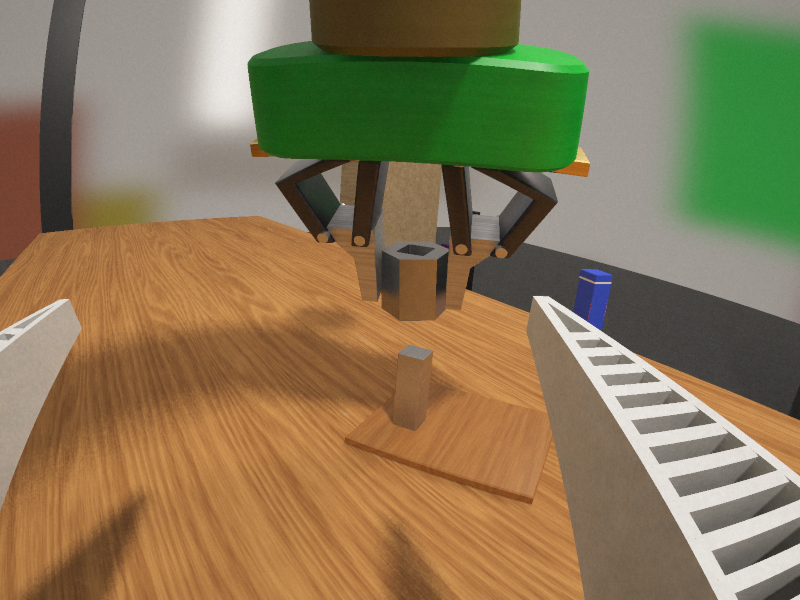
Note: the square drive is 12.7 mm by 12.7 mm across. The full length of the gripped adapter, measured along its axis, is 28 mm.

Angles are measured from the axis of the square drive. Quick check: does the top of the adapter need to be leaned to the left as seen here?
No.
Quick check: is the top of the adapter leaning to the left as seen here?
Yes.
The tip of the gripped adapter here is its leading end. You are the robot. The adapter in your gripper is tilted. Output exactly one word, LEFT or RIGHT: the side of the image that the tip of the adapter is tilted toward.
RIGHT
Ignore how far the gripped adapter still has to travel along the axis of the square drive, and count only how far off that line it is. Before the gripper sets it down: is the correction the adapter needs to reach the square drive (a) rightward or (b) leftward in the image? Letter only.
a
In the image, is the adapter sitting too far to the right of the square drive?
No
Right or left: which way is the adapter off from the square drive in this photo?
It's off to the left.
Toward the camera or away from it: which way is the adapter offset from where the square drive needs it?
Away
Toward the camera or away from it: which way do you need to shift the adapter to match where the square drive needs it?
Toward
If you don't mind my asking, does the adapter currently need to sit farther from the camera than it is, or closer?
closer
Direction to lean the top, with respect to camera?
Away from the camera.
